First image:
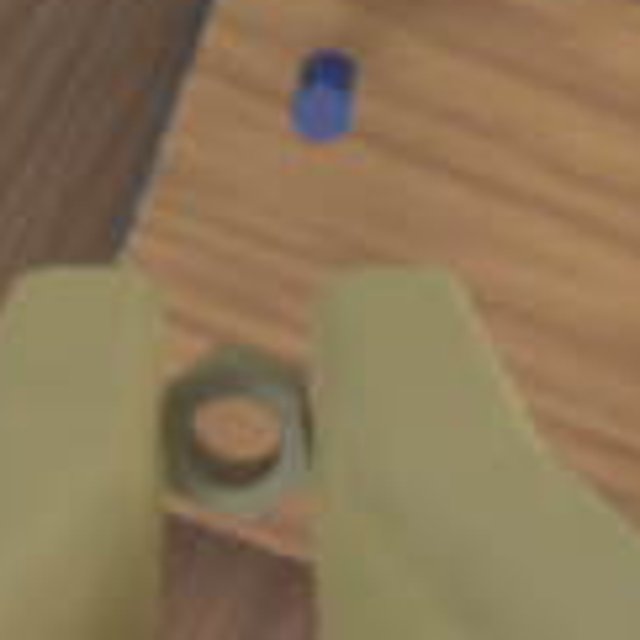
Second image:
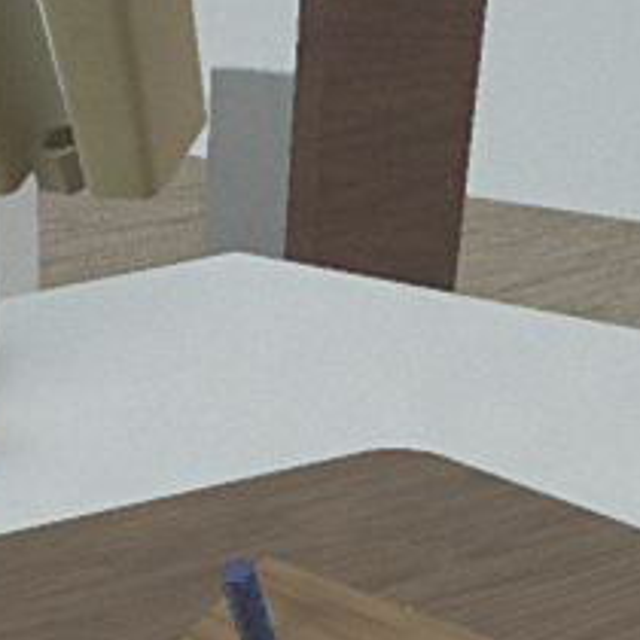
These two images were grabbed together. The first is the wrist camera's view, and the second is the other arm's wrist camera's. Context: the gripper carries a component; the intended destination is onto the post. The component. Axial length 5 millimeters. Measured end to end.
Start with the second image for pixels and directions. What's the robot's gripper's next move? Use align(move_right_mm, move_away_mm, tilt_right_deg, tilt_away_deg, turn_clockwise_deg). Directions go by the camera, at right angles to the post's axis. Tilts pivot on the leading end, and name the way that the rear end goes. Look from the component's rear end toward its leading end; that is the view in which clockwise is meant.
align(3.8, 2.2, 1, -1, 0)
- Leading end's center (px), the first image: [239, 416]
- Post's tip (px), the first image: [320, 115]
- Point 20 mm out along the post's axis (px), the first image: [309, 167]
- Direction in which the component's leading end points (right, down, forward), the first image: [0.11, -0.25, 0.96]
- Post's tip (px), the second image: [235, 569]
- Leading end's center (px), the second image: [80, 174]
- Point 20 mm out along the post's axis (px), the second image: [204, 472]
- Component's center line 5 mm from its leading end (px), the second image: [67, 137]
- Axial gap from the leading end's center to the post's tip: 71.3 mm
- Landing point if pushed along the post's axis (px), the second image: [215, 584]
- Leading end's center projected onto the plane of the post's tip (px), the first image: [298, 153]
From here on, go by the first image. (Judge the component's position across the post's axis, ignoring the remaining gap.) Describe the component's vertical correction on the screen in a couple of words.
Move it up
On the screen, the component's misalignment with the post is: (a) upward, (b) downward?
(b) downward
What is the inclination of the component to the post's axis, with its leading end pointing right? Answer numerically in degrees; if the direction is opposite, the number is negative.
1.5
